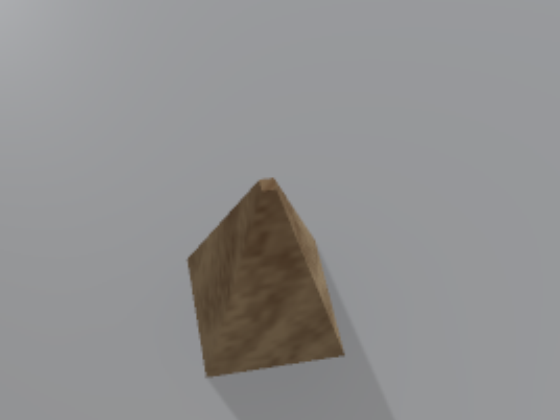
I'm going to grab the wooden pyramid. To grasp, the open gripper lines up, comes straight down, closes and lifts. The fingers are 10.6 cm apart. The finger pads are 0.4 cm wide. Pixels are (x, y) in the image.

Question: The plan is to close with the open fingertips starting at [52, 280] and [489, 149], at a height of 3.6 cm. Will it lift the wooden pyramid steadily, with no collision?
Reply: Yes
